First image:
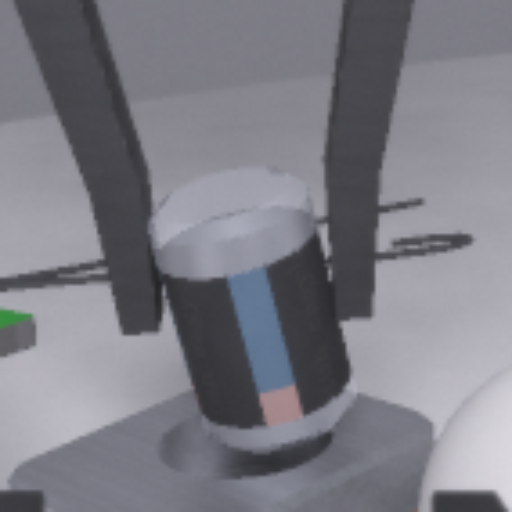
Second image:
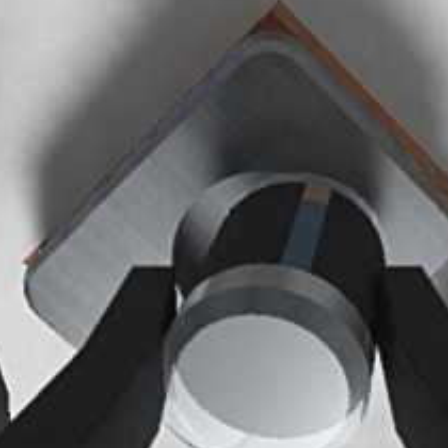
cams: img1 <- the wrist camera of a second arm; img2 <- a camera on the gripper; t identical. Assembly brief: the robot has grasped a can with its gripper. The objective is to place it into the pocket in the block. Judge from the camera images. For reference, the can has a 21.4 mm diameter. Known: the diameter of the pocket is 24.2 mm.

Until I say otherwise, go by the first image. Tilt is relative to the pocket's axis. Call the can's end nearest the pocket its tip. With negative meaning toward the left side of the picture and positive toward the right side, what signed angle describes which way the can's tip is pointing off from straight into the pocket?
+9°
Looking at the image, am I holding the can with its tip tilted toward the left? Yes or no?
No
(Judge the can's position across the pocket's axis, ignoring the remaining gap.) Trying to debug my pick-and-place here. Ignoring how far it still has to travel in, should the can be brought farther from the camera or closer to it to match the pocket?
Closer
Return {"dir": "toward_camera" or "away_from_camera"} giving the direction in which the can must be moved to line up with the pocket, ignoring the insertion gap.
{"dir": "toward_camera"}
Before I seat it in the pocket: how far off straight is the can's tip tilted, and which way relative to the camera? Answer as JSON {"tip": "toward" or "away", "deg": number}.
{"tip": "away", "deg": 6}
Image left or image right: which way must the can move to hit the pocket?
Image left
